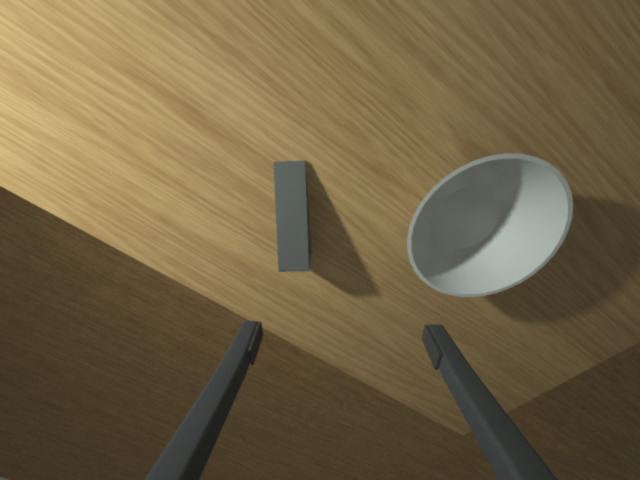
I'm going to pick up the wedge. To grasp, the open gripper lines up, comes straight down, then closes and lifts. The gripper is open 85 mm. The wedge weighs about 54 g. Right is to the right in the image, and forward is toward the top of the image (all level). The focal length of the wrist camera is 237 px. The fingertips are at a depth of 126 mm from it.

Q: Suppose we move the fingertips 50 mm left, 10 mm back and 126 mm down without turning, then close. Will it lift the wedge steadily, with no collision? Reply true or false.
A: true
